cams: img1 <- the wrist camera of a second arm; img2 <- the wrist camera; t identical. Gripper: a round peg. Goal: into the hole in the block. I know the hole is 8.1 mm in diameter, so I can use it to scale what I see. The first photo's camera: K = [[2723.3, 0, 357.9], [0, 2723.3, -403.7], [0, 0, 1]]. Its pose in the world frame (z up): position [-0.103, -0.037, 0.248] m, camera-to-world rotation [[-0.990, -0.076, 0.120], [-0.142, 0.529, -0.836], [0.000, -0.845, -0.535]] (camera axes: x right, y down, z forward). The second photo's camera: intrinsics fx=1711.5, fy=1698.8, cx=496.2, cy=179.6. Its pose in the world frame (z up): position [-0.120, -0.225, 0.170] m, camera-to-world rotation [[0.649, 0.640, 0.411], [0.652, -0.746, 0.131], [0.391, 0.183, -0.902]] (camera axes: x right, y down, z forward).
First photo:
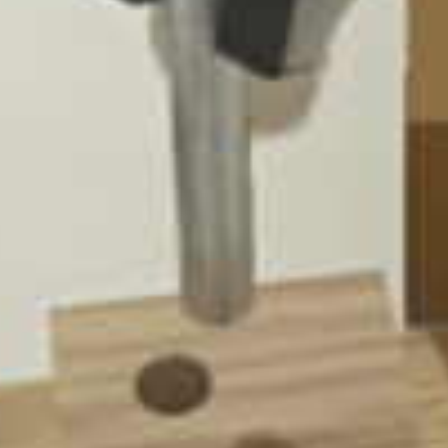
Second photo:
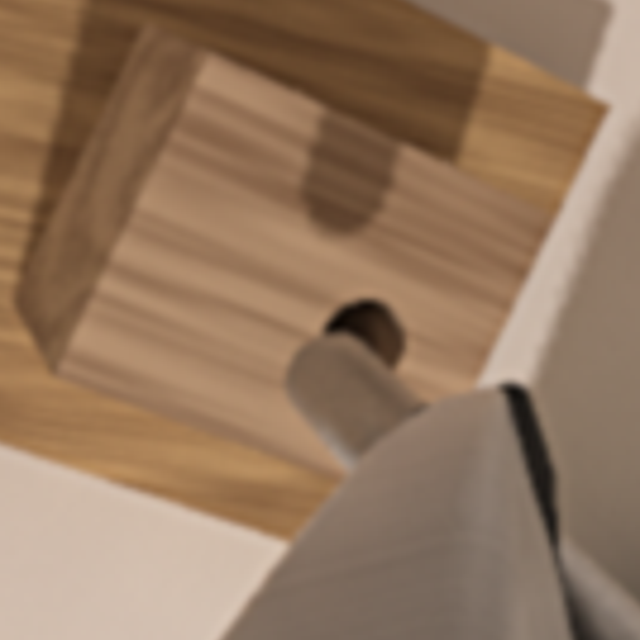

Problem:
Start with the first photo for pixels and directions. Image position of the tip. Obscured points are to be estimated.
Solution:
[218, 306]
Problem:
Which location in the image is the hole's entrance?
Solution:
[173, 385]
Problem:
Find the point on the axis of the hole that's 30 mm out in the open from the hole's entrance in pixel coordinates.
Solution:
[161, 169]
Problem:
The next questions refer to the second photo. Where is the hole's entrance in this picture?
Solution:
[363, 343]
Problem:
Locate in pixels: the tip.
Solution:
[326, 374]
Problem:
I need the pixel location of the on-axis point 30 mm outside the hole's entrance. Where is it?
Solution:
[495, 453]
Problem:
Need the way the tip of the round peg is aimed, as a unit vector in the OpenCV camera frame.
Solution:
[-0.38, -0.21, 0.90]
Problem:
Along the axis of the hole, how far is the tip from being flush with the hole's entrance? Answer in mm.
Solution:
8 mm
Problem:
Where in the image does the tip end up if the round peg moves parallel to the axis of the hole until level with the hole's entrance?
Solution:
[300, 349]
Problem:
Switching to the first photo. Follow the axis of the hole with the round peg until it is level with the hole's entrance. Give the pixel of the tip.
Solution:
[220, 359]
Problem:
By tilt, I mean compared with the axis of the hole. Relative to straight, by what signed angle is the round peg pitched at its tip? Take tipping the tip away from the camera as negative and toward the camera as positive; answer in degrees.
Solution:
+2°
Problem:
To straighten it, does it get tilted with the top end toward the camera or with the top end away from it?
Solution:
Top toward
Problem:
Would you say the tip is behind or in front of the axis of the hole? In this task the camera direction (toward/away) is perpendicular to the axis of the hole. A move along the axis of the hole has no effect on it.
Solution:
Behind
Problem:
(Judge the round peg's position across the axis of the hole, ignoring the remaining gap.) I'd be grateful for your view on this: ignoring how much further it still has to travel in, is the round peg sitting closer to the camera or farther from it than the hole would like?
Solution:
farther
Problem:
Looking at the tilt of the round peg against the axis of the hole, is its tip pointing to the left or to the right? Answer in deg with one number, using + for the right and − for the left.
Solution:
0
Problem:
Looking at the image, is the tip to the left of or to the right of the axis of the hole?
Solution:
Right
